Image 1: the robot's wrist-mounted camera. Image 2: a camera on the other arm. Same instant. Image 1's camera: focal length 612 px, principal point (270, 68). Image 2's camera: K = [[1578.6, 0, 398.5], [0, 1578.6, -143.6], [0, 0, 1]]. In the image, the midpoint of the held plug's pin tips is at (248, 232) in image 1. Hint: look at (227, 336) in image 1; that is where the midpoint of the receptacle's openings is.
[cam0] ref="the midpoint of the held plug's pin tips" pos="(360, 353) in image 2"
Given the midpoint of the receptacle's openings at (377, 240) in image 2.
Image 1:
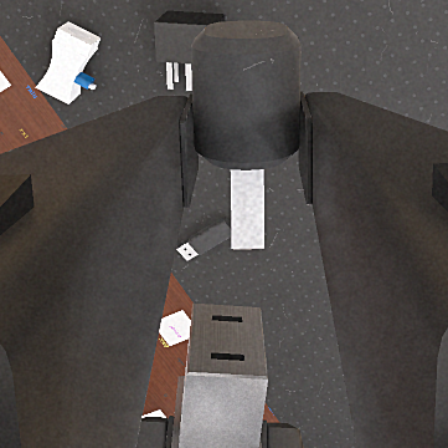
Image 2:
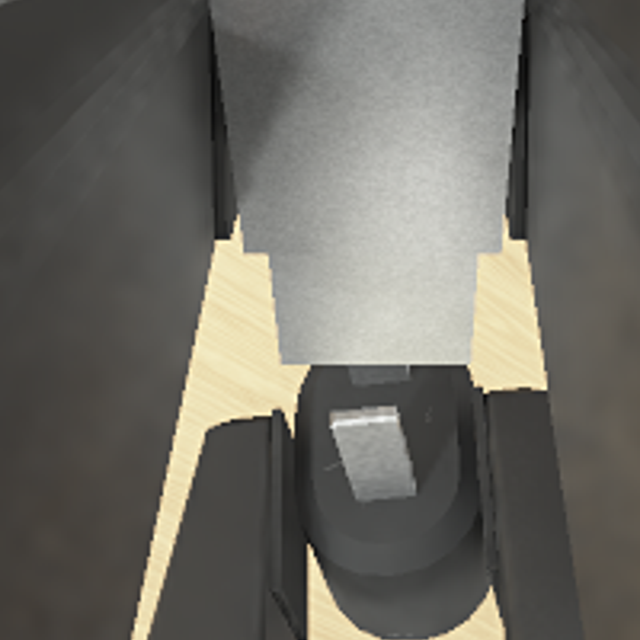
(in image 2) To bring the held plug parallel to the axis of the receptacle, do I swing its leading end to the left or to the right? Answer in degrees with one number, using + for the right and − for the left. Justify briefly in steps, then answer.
Leading end at (360, 353)
30 mm back along its center line: (398, 480)
If it were straight, that would be at (365, 479)
The difference has a component of 32.5 px to the right
At about 8.9 px/mm, that's 32.5 / 8.9 = 3.7 mm
Its tail end leans asin(3.7 / 30) = 7° that way, so its leading end points to the left
Answer: 7
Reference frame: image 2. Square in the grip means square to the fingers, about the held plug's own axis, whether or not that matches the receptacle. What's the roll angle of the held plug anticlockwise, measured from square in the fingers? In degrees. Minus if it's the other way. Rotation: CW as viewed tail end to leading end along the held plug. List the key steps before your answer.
Across its leading end, its midline runs from (329, 356) to (392, 349)
Square in the fingers, that would run from (329, 356) to (392, 349)
So it's rolled about 0°
Answer: 0
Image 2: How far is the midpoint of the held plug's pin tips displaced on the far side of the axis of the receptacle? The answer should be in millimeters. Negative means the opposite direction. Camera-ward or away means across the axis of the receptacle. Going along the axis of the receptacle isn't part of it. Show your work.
Image 2: leading end at (360, 353), receptacle at (377, 240)
Image 1: leading end at (248, 232), receptacle at (227, 336)
Let g be the gap along the axis, d the offset away from image 2's camera, and s the offset to the right in image 2
s ≈ -1.8 mm
In image 2 it looks 10.8 mm out along the axis: 0.51 g - 0.86 d - 0.01 s = 10.8
In image 1 it looks 19.8 mm out along the axis: 0.82 g + 0.57 d - 0.02 s = 19.8
Solving: g = 23.2 mm, d = 1.2 mm
Answer: 1.2
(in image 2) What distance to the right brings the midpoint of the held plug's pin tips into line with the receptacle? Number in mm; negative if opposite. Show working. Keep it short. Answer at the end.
Leading end at (360, 353), receptacle at (377, 240)
Gap along the axis ≈ 23.2 mm
Pushed straight in, it lands at (356, 229)
Its miss has a component of 20.4 px to the left
Scale that way ≈ 11.35 px/mm
Offset = 20.4 / 11.35 = 1.8 mm
Answer: 1.8
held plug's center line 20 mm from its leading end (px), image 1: (247, 139)
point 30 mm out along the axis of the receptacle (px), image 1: (243, 203)
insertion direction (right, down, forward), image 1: [-0.12, 0.97, 0.19]
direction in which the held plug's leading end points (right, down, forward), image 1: [0.00, 0.98, 0.21]
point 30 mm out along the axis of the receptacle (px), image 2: (380, 395)
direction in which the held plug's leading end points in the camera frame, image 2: [-0.12, -0.70, -0.70]
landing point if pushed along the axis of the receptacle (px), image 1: (235, 333)
